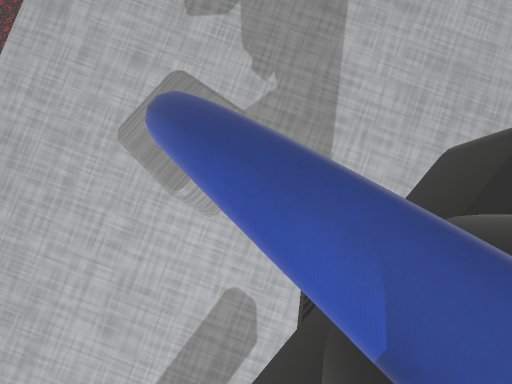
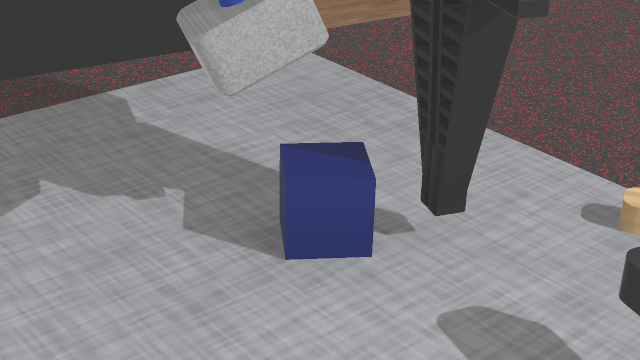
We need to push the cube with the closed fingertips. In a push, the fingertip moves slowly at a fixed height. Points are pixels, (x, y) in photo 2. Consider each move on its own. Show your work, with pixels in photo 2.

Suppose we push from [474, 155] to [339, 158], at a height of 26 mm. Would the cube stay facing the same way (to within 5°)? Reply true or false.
Center of mass: [325, 199]
Looking along the push, its line passes 15 mm right of the center of mass.
Pushing on the right turns it counterclockwise.
Answer: false

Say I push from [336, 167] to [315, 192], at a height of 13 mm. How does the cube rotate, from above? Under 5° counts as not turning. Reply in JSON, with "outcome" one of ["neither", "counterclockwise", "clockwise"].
Center of mass: [325, 199]
Looking along the push, its line passes 8 mm right of the center of mass.
Pushing on the right turns it counterclockwise.
Answer: {"outcome": "counterclockwise"}
